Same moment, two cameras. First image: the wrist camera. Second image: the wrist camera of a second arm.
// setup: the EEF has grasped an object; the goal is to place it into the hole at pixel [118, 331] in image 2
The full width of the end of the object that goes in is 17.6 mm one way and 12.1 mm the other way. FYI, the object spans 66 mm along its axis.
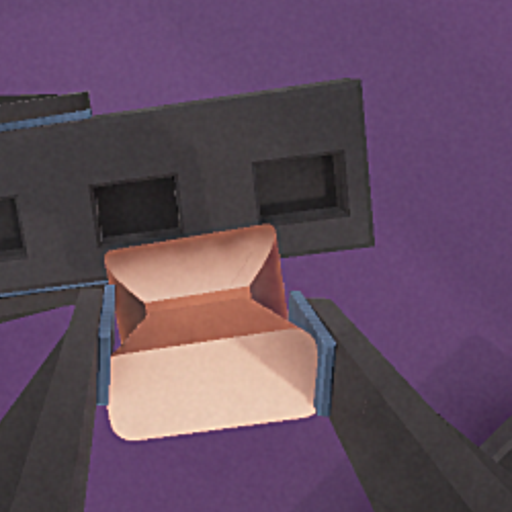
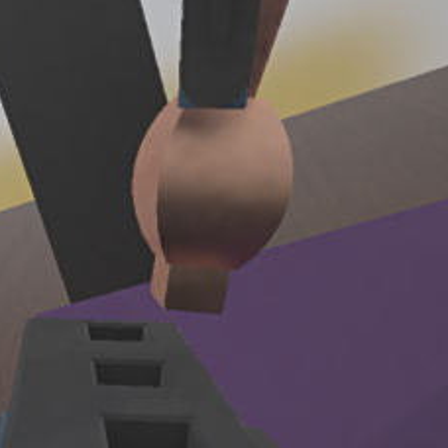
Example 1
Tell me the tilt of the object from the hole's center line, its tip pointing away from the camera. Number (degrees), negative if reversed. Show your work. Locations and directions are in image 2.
If it were straight, the object would be seen about 80° from end-on
It's seen about 80° from end-on
Its back end leans 80 - 80 = 0°
=> 0

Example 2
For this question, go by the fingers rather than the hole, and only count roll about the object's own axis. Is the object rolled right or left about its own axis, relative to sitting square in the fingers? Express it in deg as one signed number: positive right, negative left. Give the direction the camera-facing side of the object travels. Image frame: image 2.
12

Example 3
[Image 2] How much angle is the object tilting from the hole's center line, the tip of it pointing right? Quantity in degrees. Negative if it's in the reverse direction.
-4

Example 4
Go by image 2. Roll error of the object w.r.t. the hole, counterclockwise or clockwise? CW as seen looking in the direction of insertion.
Counterclockwise

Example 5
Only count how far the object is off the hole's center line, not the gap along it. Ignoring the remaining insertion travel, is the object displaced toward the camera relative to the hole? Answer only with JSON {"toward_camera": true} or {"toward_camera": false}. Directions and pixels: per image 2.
{"toward_camera": true}

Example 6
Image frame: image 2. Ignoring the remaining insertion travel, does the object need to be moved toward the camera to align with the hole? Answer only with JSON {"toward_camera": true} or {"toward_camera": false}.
{"toward_camera": false}

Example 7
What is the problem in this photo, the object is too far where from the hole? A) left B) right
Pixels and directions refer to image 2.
B

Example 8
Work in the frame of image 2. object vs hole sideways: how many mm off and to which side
14.4 mm, right

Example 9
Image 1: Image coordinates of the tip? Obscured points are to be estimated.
(192, 260)

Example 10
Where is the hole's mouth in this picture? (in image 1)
(300, 189)

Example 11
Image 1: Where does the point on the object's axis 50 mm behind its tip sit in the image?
(205, 345)

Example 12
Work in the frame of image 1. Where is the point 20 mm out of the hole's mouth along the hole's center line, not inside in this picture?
(317, 202)

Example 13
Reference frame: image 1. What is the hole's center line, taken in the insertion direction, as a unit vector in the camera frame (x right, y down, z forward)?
[0.09, -0.21, 0.97]

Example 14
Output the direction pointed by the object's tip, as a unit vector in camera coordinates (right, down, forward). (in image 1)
[0.10, -0.29, 0.95]

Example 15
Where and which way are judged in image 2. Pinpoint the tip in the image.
(184, 303)

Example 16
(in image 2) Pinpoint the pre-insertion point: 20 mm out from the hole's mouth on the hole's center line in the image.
(123, 251)

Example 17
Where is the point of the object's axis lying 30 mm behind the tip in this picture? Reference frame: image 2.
(208, 158)

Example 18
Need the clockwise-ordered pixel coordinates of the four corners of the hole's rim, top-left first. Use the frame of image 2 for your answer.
(87, 322), (143, 324), (152, 341), (90, 339)

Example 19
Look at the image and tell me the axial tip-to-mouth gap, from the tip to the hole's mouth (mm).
12.5 mm

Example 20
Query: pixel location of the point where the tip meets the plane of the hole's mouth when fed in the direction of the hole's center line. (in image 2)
(179, 360)

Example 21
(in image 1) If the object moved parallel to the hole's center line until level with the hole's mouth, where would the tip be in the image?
(189, 249)

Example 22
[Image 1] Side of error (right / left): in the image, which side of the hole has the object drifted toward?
Left

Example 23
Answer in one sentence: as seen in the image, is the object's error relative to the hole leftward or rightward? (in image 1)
Its error is leftward.
